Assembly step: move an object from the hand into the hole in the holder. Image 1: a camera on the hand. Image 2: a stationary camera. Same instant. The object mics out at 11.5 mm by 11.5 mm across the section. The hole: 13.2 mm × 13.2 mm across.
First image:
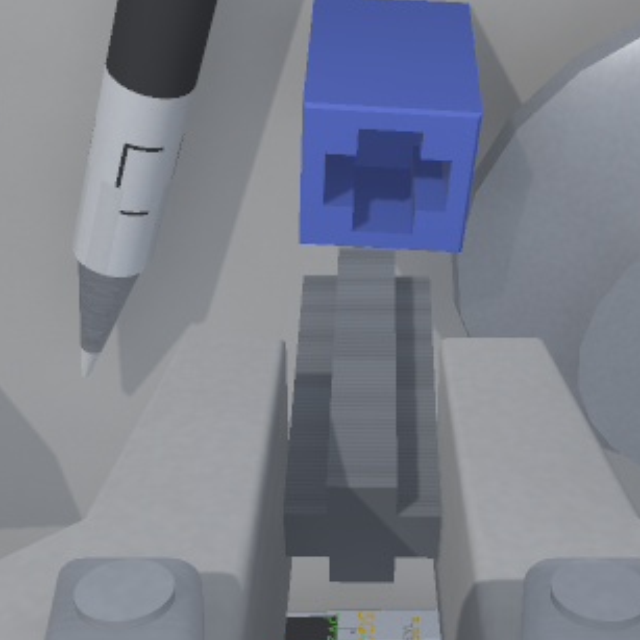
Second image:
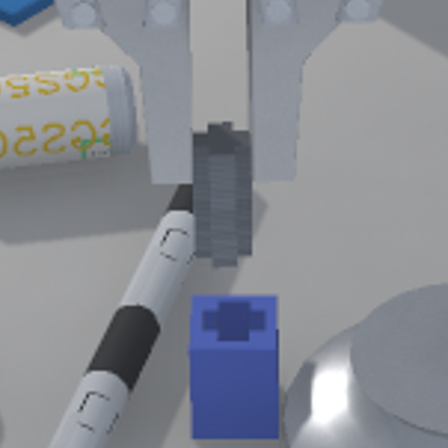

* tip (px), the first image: (366, 296)
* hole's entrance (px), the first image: (386, 183)
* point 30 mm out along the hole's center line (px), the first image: (386, 389)
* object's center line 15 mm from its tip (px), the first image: (364, 415)
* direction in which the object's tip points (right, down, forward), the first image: [0.02, -0.65, 0.76]
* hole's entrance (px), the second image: (234, 320)
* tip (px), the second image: (223, 250)
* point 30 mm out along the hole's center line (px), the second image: (231, 201)
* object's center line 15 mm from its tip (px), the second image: (222, 189)
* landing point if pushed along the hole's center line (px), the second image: (225, 320)
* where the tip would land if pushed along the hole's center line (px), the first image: (368, 182)
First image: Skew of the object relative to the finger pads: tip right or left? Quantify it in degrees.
right, 1°
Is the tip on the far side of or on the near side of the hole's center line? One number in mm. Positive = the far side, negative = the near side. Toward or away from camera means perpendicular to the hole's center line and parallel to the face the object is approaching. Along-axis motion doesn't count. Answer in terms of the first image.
0
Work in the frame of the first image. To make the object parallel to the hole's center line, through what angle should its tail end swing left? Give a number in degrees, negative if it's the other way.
0
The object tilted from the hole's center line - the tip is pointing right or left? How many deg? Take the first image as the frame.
0°
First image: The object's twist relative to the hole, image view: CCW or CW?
CCW
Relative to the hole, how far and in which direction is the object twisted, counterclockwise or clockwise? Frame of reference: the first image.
It's twisted 3° counterclockwise.
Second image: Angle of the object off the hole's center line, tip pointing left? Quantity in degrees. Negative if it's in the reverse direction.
0
